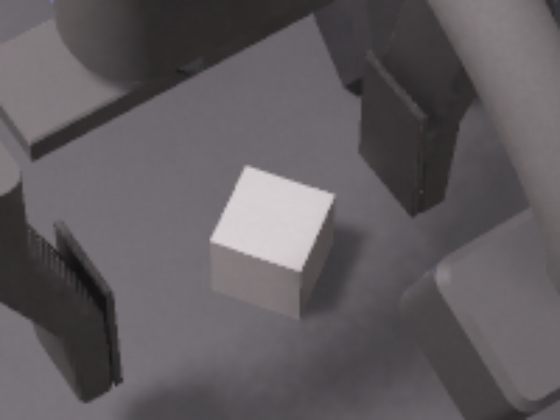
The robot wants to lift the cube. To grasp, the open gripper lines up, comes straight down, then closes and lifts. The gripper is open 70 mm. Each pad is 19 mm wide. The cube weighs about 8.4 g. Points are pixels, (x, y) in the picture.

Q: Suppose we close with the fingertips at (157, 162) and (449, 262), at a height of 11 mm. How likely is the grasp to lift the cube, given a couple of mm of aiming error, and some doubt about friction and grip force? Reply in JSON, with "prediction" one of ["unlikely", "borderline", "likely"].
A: {"prediction": "likely"}
